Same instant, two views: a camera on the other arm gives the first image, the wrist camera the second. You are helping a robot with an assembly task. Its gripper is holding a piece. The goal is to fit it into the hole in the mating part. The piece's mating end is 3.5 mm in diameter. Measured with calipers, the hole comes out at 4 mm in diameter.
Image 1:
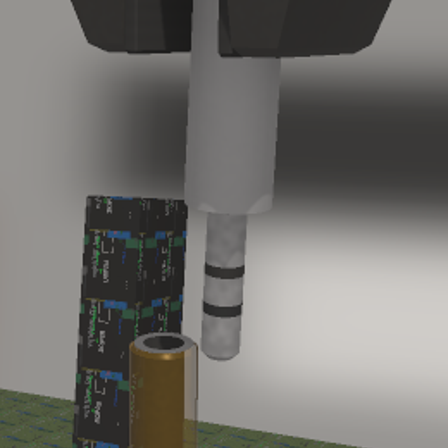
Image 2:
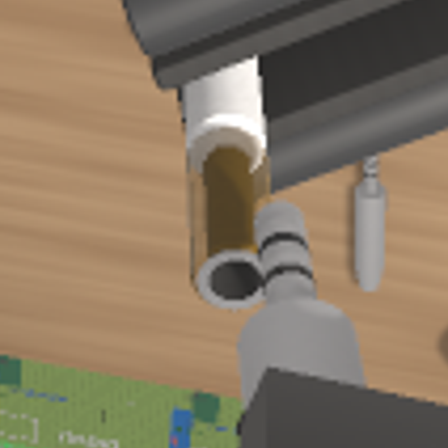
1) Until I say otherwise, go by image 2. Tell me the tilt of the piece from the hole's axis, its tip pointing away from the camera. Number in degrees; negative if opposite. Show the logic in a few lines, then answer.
If it were straight, the piece would be seen about 39° from end-on
It's seen about 36° from end-on
Its back end leans 39 - 36 = 3° toward the camera, so its tip points away from the camera
Answer: 3
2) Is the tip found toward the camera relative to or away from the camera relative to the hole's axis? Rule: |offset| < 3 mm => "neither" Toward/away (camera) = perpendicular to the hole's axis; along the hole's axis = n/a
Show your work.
Image 2: tip at x=278, y=216, hole at x=235, y=280
Image 1: tip at x=219, y=355, hole at x=163, y=342
Let g be the gap along the axis, d the offset away from image 2's camera, and s the offset to the right in image 2
s ≈ 3.5 mm
In image 2 it looks -4.3 mm out along the axis: 0.65 g + 0.76 d - 0.02 s = -4.3
In image 1 it looks -1.1 mm out along the axis: 0.94 g + 0.09 d - 0.33 s = -1.1
Solving: g = 0.6 mm, d = -6.1 mm
Answer: toward
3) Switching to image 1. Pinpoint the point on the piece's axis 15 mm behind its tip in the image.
x=228, y=192
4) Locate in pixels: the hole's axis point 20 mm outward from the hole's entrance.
x=165, y=134
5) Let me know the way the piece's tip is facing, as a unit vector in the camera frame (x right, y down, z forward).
[-0.04, 0.99, 0.16]
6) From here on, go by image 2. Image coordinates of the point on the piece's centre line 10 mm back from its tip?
x=291, y=305
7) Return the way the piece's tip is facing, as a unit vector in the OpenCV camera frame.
[-0.02, -0.55, 0.83]
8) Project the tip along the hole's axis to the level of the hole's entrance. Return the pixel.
x=277, y=211
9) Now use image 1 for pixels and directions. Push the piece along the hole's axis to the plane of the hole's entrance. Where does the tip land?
x=219, y=362
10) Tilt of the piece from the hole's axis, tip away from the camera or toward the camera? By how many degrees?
2 degrees away
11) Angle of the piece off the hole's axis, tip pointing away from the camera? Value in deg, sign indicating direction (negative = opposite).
2
